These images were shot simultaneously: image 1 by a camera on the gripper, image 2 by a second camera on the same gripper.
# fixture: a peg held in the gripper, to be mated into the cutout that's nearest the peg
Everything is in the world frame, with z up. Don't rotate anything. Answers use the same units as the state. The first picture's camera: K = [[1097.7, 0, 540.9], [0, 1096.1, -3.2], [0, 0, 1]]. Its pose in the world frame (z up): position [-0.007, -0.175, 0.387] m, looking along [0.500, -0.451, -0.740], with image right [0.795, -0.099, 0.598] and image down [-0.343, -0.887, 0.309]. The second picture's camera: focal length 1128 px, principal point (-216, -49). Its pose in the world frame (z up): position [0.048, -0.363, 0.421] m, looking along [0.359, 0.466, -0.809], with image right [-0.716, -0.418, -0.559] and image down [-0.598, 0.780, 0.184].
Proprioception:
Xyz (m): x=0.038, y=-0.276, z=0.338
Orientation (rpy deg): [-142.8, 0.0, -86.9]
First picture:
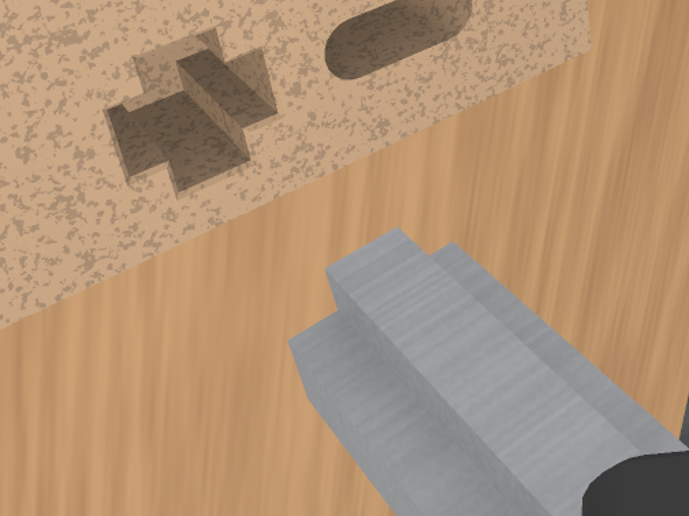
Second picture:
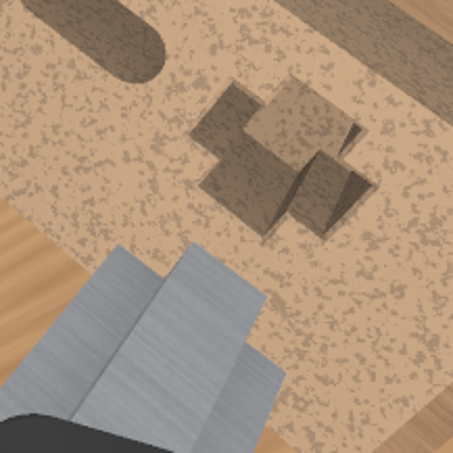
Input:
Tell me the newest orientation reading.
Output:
[-142.8, 0.0, -86.9]

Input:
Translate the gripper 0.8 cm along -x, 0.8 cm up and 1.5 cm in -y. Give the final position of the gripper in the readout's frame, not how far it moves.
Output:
x=0.030, y=-0.291, z=0.346

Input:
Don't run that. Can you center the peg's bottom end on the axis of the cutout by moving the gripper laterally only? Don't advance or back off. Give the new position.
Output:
x=0.039, y=-0.275, z=0.338
